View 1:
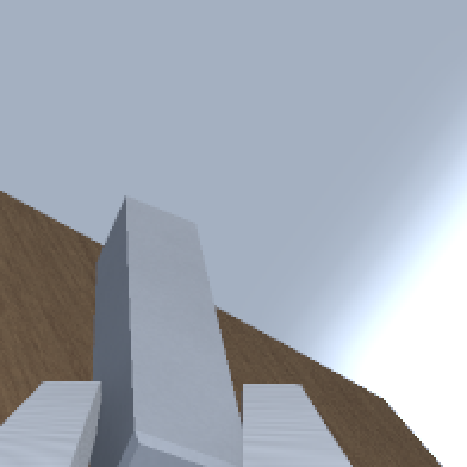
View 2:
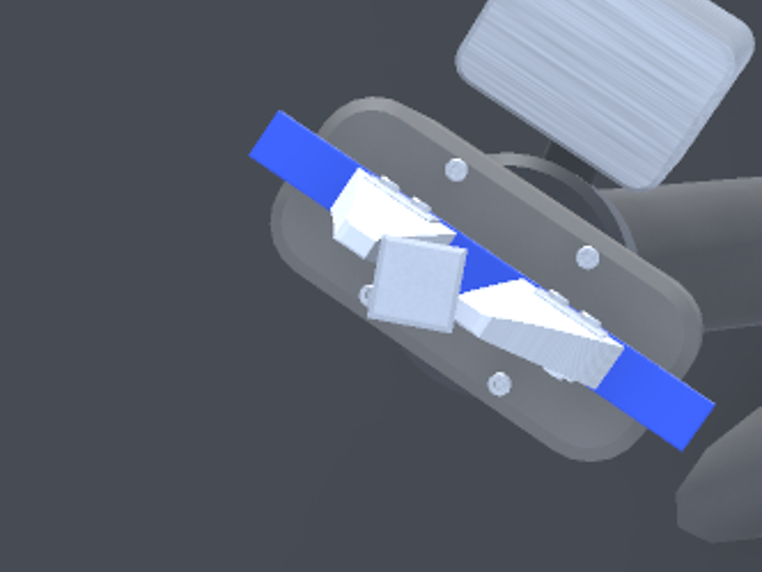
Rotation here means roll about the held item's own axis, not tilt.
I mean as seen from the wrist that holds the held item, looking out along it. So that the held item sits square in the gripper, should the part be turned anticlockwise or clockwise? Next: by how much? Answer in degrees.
24° anticlockwise
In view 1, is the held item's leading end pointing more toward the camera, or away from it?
away
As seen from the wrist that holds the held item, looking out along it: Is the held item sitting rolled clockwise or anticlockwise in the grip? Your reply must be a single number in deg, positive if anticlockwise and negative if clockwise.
-24
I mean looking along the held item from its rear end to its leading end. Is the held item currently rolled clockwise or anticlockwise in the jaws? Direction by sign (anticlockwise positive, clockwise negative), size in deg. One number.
-24
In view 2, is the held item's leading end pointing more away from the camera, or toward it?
toward
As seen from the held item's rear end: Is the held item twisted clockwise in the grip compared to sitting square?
yes
